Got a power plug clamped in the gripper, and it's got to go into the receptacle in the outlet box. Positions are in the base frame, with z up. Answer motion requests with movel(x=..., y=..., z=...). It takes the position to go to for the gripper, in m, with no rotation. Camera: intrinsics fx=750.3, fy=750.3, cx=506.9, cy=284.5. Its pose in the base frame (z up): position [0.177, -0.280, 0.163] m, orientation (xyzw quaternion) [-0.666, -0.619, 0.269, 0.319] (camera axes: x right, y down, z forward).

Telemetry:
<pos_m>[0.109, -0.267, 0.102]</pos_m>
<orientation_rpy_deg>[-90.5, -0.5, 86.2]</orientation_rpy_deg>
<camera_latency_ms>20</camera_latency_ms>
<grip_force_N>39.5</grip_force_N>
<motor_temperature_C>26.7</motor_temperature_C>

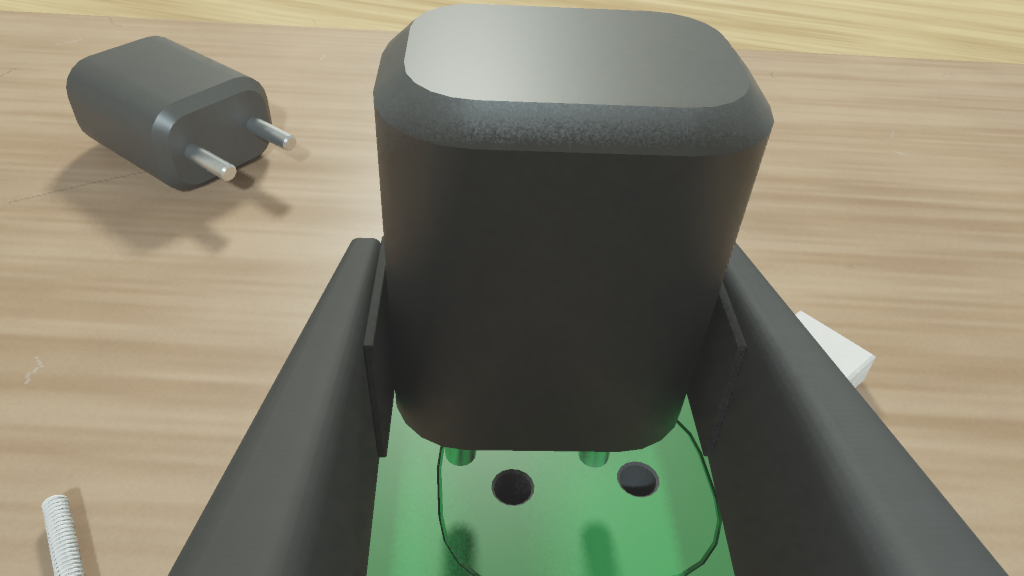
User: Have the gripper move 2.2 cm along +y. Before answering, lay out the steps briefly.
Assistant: Now at [0.109, -0.267, 0.102]
Move by [0.000, 0.022, 0.000]
x: 0.109 + 0.000 = 0.109
y: -0.267 + 0.022 = -0.245
z: 0.102 + 0.000 = 0.102
Answer: movel(x=0.109, y=-0.245, z=0.102)
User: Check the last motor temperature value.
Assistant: 26.7 C
